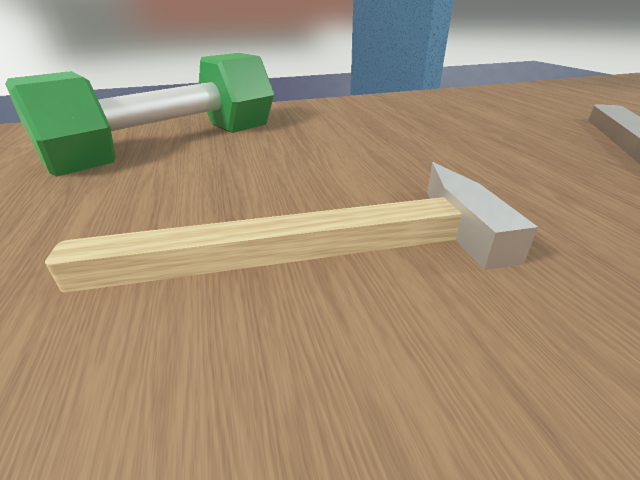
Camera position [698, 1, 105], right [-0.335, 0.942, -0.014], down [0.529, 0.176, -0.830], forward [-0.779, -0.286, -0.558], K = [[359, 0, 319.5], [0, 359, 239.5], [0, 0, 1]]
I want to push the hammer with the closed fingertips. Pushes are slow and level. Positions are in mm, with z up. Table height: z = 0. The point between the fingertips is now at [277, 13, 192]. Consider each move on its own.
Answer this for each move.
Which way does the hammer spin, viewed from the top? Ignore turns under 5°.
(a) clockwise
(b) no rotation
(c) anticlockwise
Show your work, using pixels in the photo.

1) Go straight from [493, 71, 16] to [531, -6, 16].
Center of mass: [446, 217]
Path: [576, 196] to [419, 208]
Looking along the push, its line passes 1 mm right of the center of mass.
That leaves almost no lever to turn it.
Answer: b

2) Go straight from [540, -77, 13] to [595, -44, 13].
Center of mass: [446, 217]
Path: [283, 200] to [302, 272]
Looking along the push, its line passes 80 mm right of the center of mass.
Pushing on the right turns it counterclockwise.
Answer: c

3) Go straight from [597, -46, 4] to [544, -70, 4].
Center of mass: [446, 217]
Path: [298, 292] to [295, 220]
Looking along the push, its line passes 78 mm left of the center of mass.
Pushing on the left turns it clockwise.
Answer: a
